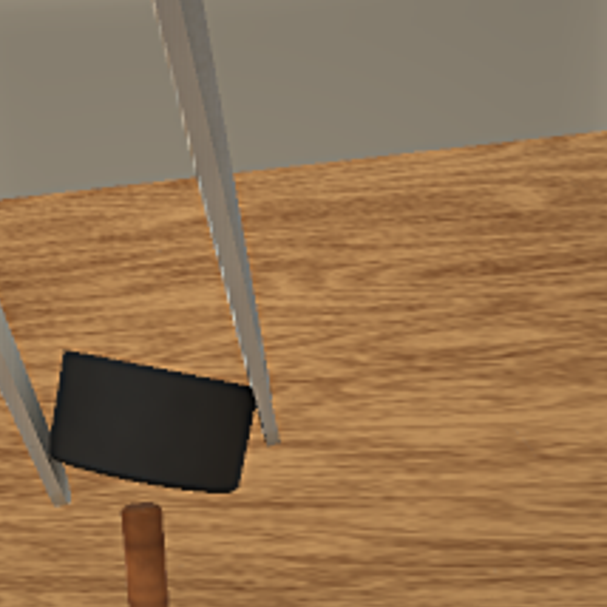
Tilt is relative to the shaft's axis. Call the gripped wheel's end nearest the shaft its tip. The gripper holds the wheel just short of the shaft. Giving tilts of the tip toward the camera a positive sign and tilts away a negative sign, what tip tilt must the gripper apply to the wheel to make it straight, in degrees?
-3°

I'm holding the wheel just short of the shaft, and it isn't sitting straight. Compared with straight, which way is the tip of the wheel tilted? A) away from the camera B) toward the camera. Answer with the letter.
B

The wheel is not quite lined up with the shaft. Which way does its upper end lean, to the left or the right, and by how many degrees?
To the right, 15°

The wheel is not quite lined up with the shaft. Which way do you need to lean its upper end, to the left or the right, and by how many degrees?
To the left, 15°
